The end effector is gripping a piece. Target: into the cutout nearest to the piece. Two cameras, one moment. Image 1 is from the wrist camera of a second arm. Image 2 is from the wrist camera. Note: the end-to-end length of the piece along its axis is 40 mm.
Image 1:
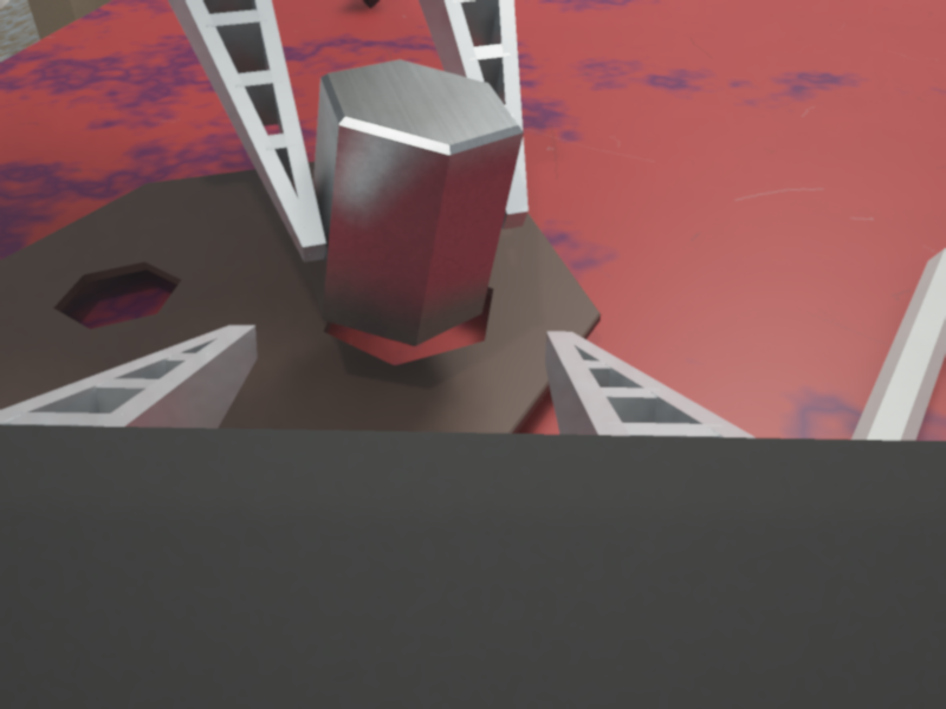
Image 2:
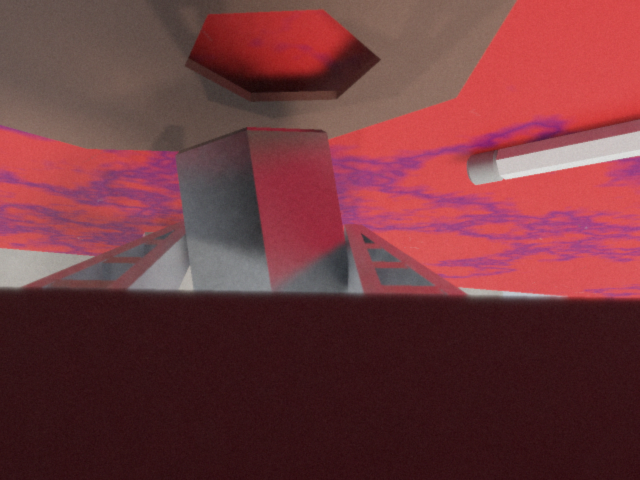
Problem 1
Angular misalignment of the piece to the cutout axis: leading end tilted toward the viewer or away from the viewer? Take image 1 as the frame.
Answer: away
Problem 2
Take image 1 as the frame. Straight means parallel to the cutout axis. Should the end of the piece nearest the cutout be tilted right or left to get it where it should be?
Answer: right
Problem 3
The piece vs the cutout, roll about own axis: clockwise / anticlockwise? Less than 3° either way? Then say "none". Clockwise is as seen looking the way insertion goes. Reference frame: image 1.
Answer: anticlockwise
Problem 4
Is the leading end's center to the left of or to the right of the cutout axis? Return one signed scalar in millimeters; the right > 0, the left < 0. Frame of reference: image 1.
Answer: -3.4
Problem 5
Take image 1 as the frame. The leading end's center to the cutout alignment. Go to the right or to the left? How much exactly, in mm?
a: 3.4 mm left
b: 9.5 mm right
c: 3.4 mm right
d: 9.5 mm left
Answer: c
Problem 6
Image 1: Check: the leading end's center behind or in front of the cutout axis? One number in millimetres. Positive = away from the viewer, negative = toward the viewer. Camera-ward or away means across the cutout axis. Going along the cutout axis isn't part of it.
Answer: -13.9
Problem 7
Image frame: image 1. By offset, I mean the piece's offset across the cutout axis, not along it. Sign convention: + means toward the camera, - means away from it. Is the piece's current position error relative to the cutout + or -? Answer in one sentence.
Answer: The error is +.
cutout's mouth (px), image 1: (411, 309)
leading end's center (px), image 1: (393, 292)
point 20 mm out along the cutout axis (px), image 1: (405, 228)
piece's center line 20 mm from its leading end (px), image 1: (406, 202)
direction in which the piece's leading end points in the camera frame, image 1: [-0.18, 0.76, 0.62]
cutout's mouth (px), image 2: (281, 62)
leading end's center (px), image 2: (254, 151)
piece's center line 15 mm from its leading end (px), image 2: (265, 218)
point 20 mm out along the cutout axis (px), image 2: (278, 158)
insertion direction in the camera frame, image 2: [0.02, -0.98, 0.20]
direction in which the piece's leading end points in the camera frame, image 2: [-0.16, -0.98, 0.11]
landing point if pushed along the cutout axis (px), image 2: (257, 91)
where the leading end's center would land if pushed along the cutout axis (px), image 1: (398, 348)
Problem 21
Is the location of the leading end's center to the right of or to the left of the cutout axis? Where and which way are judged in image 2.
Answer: left
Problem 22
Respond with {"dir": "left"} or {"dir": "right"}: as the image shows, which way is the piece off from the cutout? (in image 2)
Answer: {"dir": "left"}
